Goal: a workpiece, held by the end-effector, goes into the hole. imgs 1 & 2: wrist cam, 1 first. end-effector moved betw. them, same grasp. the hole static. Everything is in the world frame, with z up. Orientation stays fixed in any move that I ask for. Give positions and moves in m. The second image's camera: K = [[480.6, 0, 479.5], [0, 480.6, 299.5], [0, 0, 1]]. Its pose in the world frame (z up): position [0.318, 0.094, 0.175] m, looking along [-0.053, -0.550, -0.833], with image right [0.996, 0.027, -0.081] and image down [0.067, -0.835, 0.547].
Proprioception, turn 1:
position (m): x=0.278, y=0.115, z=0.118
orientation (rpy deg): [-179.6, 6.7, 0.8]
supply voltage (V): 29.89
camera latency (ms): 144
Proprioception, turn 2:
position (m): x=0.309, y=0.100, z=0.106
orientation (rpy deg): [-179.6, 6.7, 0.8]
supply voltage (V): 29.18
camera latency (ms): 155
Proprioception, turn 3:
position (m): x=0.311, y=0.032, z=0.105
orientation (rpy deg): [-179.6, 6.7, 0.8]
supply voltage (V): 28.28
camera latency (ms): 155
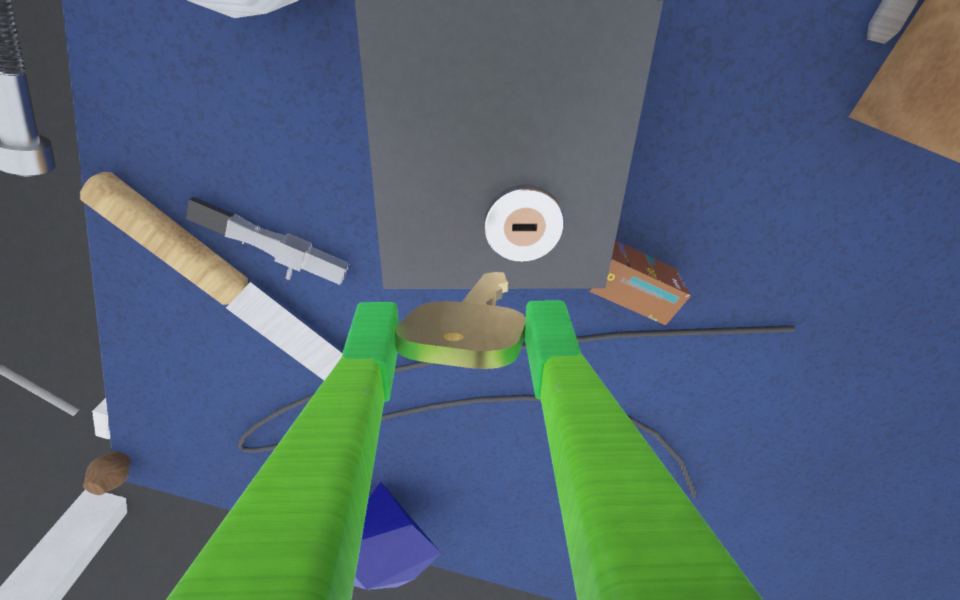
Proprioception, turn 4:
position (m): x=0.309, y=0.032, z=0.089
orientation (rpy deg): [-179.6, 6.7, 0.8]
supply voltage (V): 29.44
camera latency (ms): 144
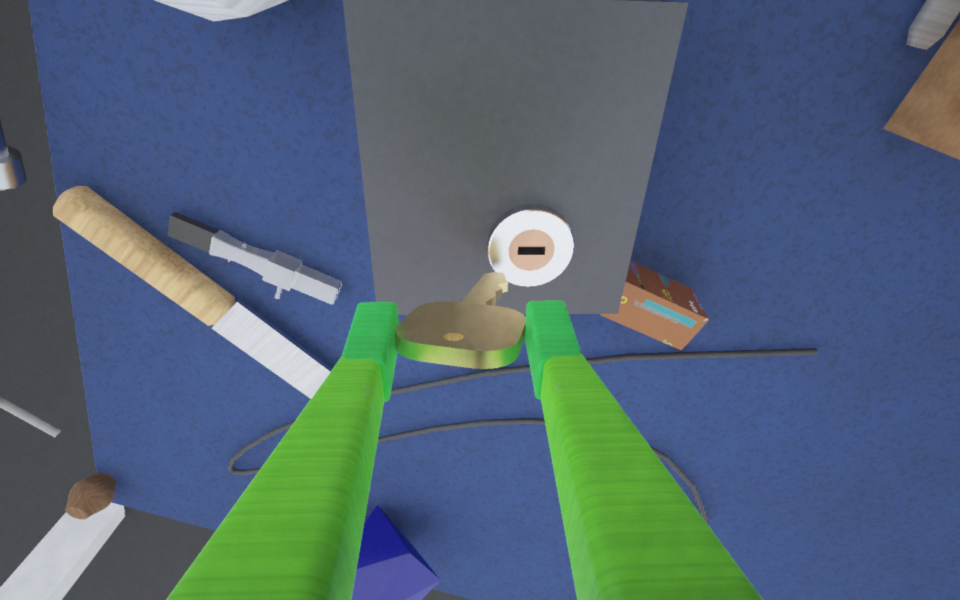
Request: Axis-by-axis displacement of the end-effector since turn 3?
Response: x=-0.002, y=0.000, z=-0.016
